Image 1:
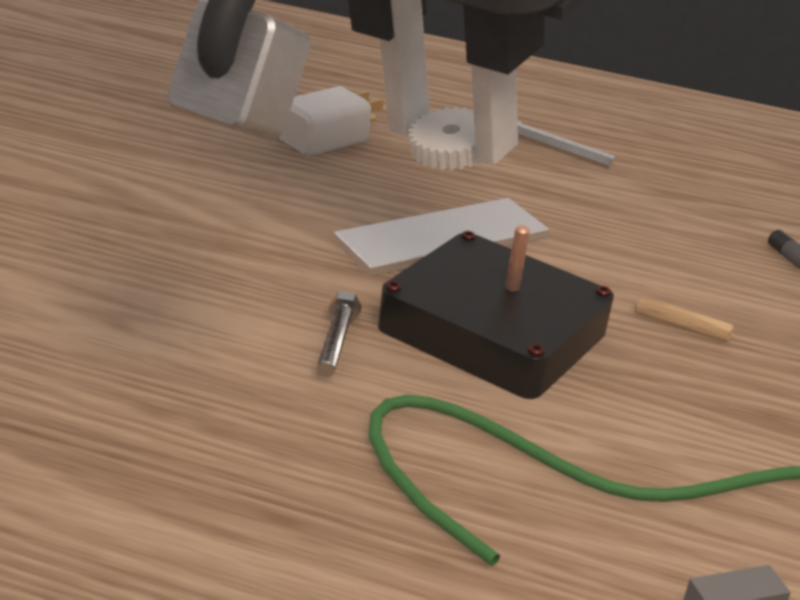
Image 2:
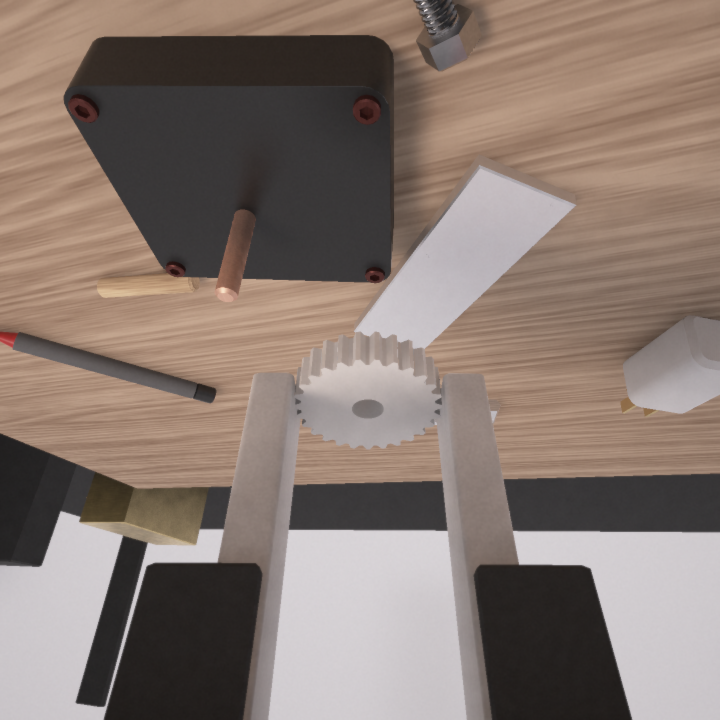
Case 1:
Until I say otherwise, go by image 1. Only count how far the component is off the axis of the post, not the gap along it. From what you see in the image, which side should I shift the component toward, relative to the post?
The right
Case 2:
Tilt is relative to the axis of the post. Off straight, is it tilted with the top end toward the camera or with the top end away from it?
Top toward
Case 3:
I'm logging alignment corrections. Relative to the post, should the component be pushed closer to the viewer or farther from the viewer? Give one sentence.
It should be pushed closer to the viewer.
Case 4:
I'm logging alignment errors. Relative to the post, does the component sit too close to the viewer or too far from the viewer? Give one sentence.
It sits too far from the viewer.
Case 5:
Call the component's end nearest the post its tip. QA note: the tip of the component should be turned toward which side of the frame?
Left
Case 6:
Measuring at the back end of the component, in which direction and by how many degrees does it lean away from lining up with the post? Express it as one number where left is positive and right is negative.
+9.6°
